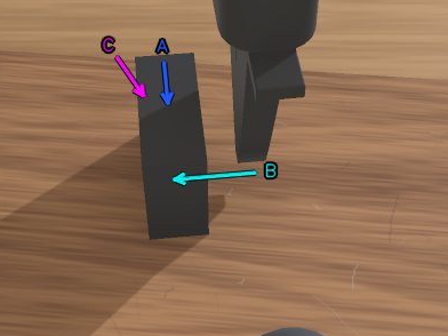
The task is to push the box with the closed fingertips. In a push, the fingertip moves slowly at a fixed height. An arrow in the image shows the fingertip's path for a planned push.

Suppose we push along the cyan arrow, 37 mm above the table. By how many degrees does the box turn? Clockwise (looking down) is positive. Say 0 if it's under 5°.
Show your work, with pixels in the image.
The push goes from (254, 172) to (174, 179).
In the image, it goes mostly left.
The center of mass is at (171, 145). Projected to the push's height, it's at (170, 125).
The push's line passes below the center of mass.
Pushing left, below the center of mass, turns it clockwise.
Answer: 25
